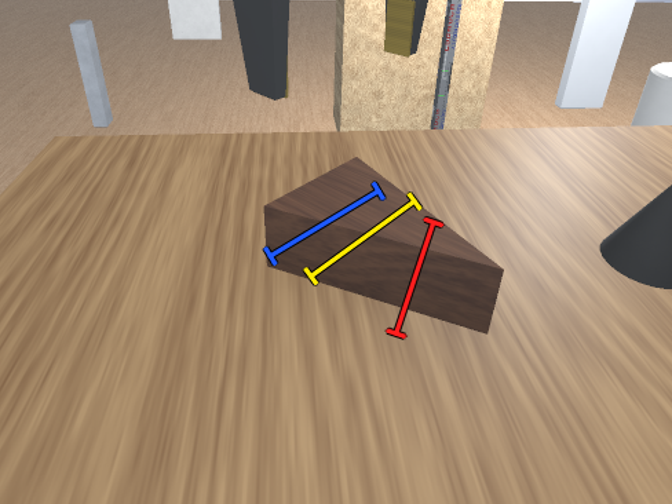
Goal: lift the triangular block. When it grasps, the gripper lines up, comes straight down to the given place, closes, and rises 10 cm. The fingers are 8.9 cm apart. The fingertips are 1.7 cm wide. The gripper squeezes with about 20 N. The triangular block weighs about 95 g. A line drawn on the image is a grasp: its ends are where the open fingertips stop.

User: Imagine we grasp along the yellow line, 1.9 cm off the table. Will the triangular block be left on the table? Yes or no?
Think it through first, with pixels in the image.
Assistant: Open fingertips: (310, 276) and (414, 201)
Way in: clear.
The fingers overlap it by 2.0 cm from their tips.
Width at the pads: 5.3 cm
Once gripped, the pads press on it about 20° from head-on.
Weight: about 95 g
Center of mass: (364, 235), 0.1 cm horizontally from the middle of where it's gripped
The pads can hold that.
Answer: No
